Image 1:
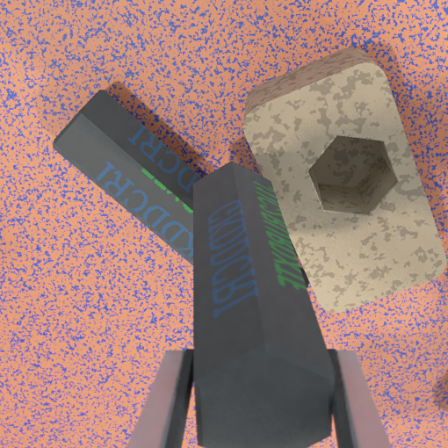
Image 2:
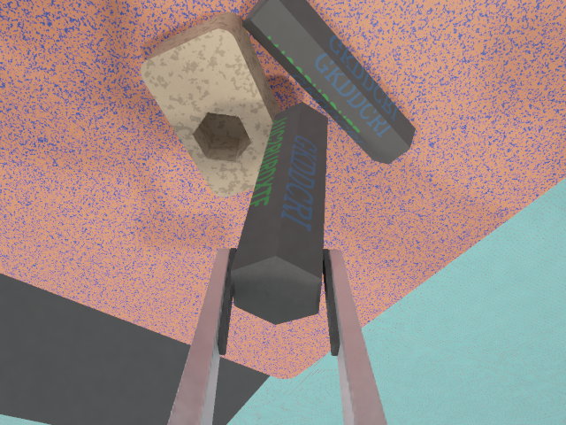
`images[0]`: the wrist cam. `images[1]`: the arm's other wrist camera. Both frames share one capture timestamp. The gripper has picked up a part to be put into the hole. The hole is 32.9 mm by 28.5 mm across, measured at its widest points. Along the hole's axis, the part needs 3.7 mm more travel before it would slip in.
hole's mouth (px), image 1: (353, 176)
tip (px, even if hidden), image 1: (232, 202)
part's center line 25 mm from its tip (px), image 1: (236, 229)
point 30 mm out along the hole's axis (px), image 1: (365, 207)
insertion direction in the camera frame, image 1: [-0.01, -0.42, 0.91]
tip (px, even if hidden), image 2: (301, 129)
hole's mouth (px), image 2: (222, 138)
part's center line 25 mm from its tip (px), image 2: (297, 151)
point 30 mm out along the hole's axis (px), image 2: (214, 166)
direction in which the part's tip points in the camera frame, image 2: [0.11, -0.61, 0.79]
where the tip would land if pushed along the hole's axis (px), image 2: (300, 126)
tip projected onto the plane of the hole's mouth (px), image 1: (232, 198)
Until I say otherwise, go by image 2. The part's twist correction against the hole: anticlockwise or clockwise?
The twist correction is anticlockwise.
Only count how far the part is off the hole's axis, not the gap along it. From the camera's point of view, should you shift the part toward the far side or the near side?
The far side
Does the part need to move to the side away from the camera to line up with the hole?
Yes
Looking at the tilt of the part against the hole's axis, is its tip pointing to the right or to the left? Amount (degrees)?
6° right
